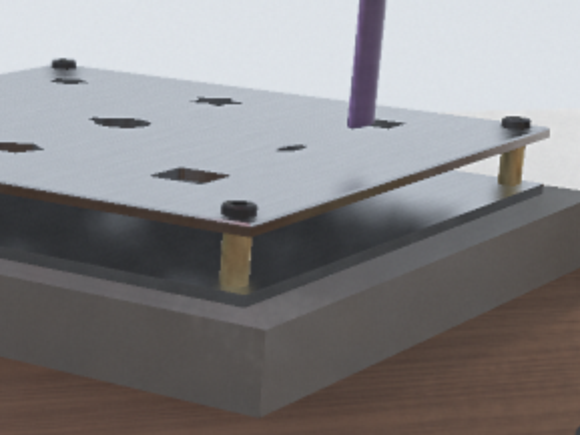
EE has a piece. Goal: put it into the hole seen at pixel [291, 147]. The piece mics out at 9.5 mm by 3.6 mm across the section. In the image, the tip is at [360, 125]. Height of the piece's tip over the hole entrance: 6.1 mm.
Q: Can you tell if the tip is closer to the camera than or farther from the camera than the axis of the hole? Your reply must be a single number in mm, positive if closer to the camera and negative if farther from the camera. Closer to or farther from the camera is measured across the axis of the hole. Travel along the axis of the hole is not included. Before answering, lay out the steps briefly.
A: Tip at [360, 125], hole at [291, 147]
Gap along the axis ≈ 6.1 mm
Pushed straight in, it lands at [357, 156]
Its miss has a component of 5.1 px closer to the camera
Scale that way ≈ 0.93 px/mm
Offset = 5.1 / 0.93 = 5.5 mm
Answer: 5.5
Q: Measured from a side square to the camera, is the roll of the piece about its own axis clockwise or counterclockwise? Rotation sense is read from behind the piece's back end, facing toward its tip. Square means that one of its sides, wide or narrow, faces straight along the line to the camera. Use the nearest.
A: clockwise
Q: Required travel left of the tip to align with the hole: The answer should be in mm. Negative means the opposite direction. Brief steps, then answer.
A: Tip at [360, 125], hole at [291, 147]
Gap along the axis ≈ 6.1 mm
Pushed straight in, it lands at [357, 156]
Its miss has a component of 67.0 px right
Scale that way ≈ 5.13 px/mm
Offset = 67.0 / 5.13 = 13.1 mm
Answer: 13.1
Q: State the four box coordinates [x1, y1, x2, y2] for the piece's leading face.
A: [346, 121, 374, 129]
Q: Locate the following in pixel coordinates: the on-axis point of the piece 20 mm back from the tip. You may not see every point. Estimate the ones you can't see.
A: [370, 21]
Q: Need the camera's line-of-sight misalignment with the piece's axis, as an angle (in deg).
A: 79 deg
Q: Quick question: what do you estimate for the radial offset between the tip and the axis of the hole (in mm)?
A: 14.2 mm
